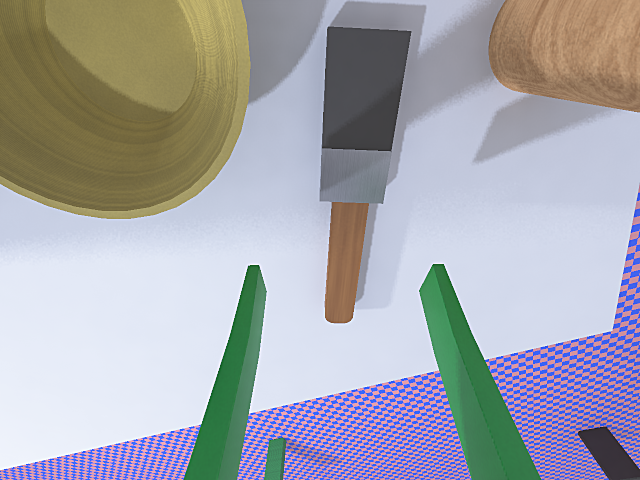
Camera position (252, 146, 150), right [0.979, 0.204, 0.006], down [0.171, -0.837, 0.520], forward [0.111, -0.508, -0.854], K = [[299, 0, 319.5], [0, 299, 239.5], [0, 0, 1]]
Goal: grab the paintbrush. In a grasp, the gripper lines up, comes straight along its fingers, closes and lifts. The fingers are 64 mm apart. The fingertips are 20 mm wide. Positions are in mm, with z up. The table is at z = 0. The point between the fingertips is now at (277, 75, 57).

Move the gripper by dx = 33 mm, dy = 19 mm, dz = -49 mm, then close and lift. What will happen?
A finger hits the paintbrush on the way in.

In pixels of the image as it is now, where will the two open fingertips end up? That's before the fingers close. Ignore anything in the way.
(345, 200) and (469, 199)

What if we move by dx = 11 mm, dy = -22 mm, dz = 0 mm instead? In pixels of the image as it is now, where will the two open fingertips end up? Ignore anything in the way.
(282, 322) and (428, 321)

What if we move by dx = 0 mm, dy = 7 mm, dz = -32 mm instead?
(275, 224) and (410, 224)

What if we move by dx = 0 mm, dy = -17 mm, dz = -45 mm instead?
(272, 252) and (388, 251)

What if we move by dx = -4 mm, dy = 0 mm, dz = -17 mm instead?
(259, 254) and (404, 253)

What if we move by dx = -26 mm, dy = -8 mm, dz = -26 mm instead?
(216, 248) and (351, 247)

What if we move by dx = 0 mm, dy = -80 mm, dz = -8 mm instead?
(250, 381) and (365, 380)

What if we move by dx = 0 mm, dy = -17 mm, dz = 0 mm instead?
(259, 310) and (409, 309)

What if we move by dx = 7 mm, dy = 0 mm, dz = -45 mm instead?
(289, 227) and (410, 226)
